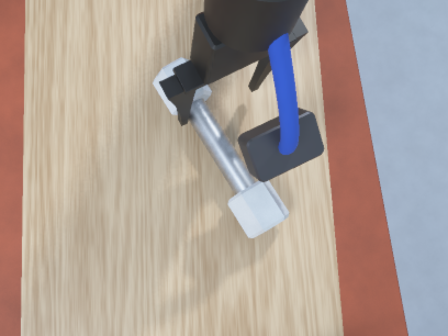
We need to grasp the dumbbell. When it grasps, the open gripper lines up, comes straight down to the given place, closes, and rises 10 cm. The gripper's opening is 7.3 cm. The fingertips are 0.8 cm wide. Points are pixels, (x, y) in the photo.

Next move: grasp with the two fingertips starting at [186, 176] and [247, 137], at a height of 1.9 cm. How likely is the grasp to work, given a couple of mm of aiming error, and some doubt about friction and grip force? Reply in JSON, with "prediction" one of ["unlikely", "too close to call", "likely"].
{"prediction": "likely"}
